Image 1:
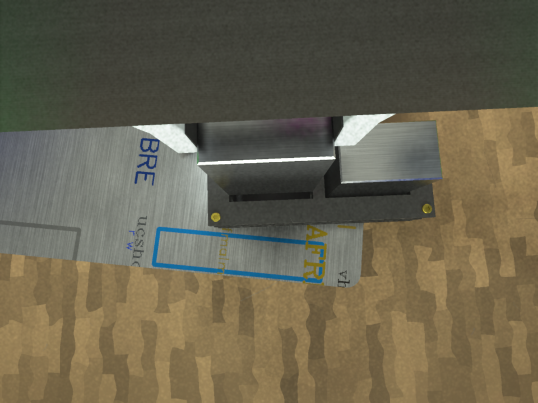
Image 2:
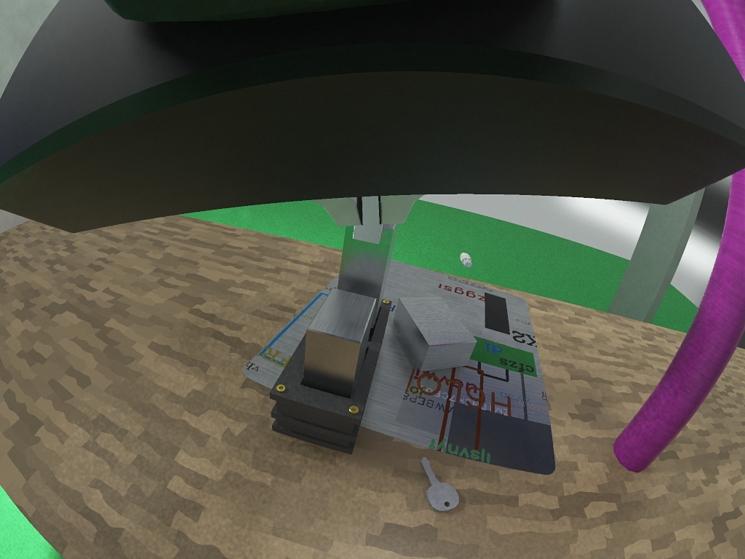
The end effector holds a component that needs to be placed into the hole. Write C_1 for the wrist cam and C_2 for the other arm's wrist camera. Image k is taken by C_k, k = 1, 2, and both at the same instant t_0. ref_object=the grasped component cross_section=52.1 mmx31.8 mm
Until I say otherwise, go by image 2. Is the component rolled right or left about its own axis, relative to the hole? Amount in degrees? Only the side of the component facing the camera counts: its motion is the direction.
0°

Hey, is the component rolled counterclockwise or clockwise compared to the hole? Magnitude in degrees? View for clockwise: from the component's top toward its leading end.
0°
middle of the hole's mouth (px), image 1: [270, 174]
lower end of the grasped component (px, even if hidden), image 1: [269, 168]
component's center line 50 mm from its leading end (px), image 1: [267, 145]
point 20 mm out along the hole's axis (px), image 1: [269, 167]
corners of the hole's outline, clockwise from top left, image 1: [228, 150], [310, 146], [313, 198], [229, 202]
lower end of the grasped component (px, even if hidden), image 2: [360, 307]
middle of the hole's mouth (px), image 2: [356, 317]
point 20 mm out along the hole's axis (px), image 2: [360, 298]
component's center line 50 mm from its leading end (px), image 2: [369, 253]
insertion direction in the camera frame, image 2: [-0.17, 0.88, 0.44]
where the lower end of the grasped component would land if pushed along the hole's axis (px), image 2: [358, 318]
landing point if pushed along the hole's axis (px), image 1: [270, 172]
